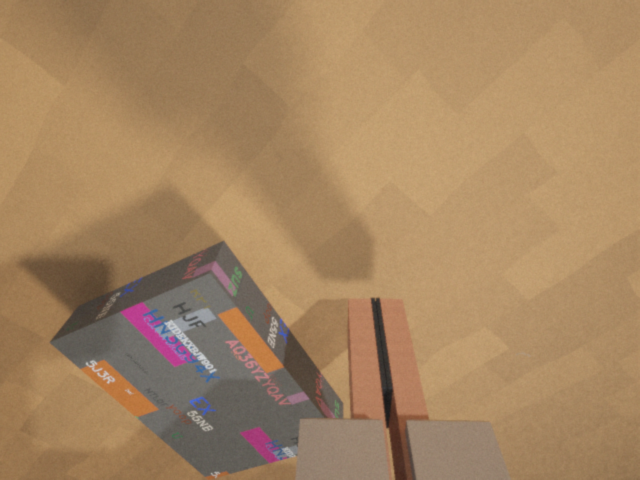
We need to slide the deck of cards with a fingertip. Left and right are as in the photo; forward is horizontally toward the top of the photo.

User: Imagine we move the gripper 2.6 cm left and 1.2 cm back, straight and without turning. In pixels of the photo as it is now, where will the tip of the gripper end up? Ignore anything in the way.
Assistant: (290, 344)

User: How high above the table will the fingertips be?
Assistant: 1.1 cm

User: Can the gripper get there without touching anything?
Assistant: No.
